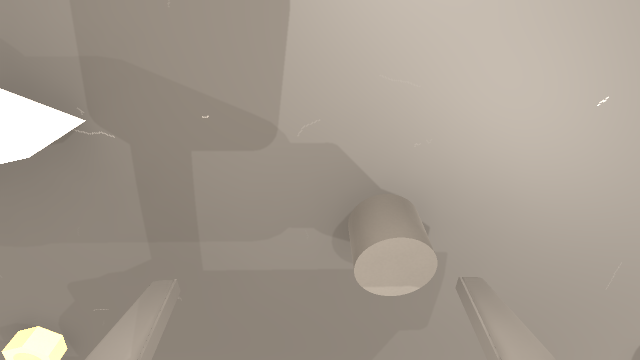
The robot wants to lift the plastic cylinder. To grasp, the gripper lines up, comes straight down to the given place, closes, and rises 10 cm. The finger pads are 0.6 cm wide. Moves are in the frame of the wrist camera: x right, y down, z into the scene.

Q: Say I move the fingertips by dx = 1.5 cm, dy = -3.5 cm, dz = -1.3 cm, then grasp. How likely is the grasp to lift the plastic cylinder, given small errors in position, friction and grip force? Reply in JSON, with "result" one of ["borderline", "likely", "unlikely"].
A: {"result": "unlikely"}
